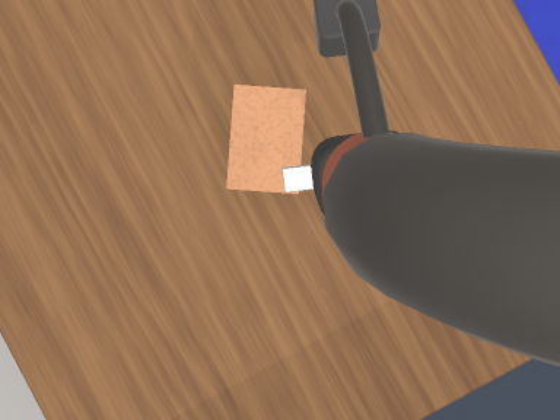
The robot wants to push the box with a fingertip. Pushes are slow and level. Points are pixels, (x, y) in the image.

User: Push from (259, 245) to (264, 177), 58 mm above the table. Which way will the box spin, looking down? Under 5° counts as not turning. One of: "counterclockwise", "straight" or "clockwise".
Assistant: straight
